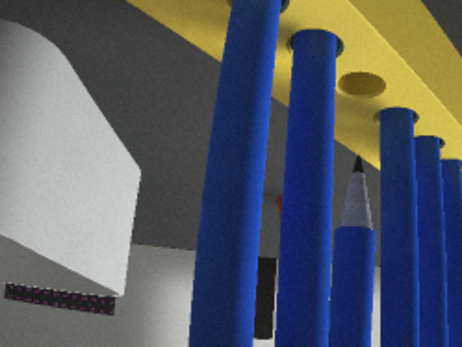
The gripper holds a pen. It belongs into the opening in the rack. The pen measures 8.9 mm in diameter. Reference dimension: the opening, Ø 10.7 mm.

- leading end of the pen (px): (358, 156)
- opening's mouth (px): (360, 86)
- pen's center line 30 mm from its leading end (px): (352, 287)
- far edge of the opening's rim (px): (360, 98)
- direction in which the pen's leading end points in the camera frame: [0.07, -0.93, 0.36]
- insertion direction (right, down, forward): [0.03, -0.93, 0.36]
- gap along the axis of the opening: 16.1 mm
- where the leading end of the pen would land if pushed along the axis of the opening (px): (359, 95)
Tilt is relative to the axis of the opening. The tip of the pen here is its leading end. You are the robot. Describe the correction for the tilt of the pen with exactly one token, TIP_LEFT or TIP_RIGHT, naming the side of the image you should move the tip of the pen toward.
TIP_LEFT
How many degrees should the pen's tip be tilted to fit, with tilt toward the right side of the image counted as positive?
-2°
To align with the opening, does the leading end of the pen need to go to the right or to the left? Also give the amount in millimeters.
right, 0.3 mm
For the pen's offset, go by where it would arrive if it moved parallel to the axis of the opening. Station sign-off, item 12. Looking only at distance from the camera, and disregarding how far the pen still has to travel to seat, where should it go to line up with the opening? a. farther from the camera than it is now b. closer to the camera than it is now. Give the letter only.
b
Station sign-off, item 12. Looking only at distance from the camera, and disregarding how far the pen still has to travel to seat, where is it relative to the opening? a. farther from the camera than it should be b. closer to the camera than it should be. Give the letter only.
a
